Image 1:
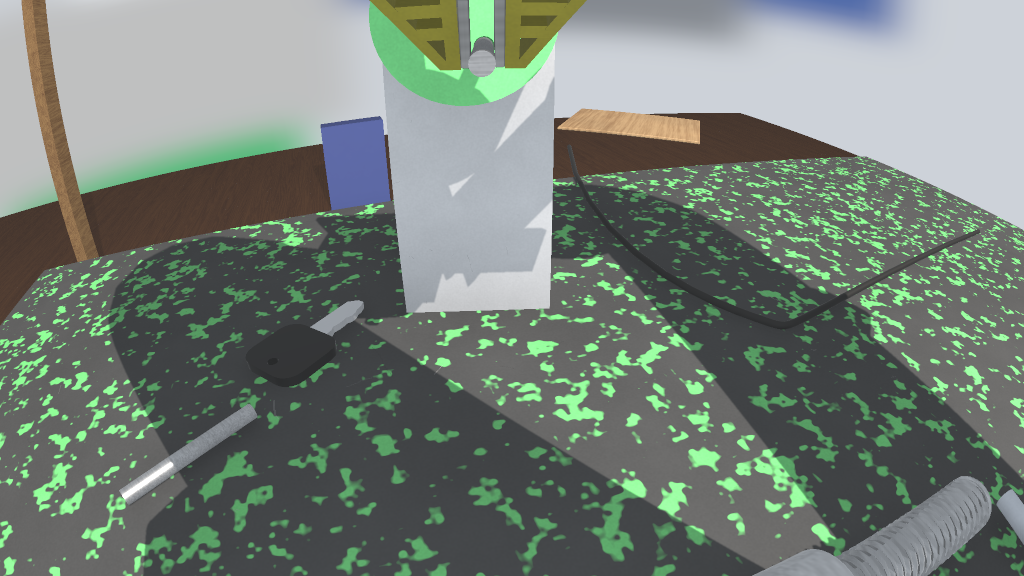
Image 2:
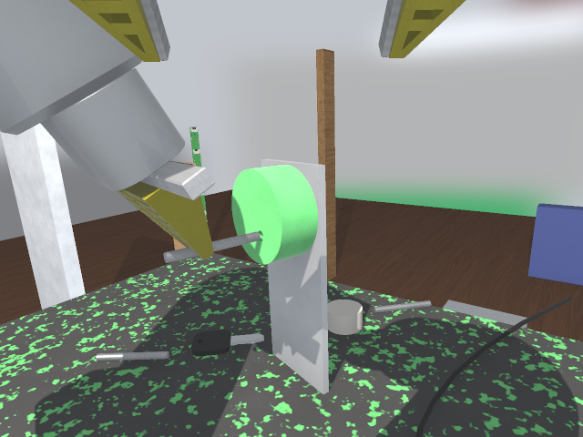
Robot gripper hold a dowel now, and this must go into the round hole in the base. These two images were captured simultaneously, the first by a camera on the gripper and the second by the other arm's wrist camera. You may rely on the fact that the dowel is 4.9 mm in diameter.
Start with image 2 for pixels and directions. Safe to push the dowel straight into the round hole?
Yes. It's lined up and straight, so slide it straight in.
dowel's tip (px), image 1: (483, 46)
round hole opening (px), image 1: (484, 46)
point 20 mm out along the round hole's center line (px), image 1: (483, 51)
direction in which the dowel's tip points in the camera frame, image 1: [-0.04, -0.50, 0.87]
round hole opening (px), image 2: (260, 235)
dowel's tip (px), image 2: (257, 236)
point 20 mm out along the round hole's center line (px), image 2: (225, 243)
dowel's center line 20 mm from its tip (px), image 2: (222, 244)
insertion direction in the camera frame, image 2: [0.80, -0.19, 0.57]
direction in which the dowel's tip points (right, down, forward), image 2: [0.80, -0.20, 0.56]
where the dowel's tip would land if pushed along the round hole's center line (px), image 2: (260, 235)
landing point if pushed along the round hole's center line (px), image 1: (483, 45)
